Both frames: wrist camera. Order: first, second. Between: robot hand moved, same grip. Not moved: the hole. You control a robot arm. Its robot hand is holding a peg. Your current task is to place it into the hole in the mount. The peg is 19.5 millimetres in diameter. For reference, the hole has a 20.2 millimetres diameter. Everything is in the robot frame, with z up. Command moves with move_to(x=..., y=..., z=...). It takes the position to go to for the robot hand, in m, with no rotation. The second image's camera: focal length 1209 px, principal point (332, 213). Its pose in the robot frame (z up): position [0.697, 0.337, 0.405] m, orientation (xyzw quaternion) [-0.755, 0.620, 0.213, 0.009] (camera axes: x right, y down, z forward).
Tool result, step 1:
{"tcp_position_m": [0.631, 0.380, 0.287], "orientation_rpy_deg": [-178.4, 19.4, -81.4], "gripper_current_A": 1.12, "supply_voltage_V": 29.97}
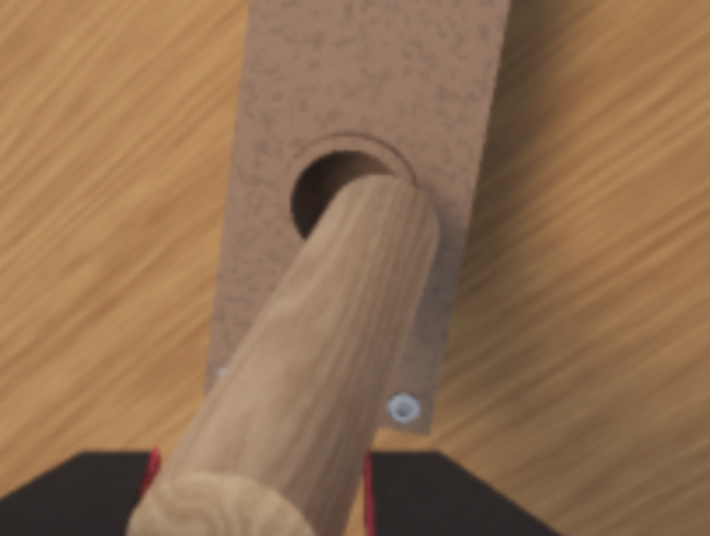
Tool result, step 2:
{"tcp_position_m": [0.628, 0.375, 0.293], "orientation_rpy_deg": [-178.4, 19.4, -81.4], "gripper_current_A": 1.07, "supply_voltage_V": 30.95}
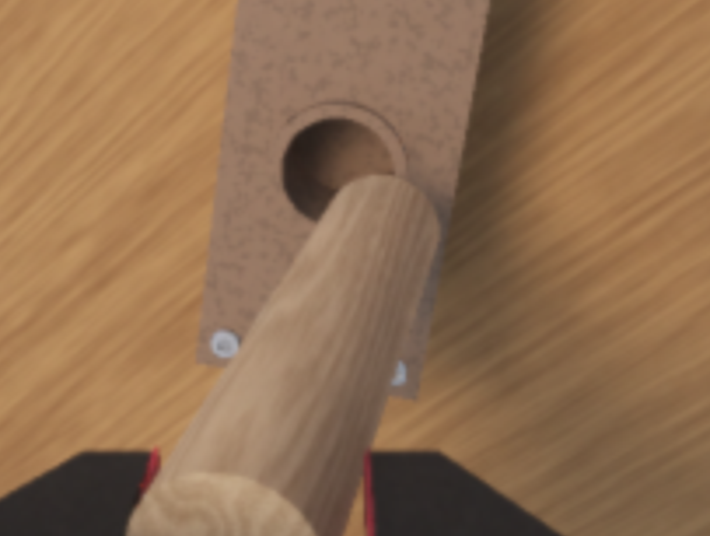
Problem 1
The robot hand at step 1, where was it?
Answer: [0.631, 0.380, 0.287]
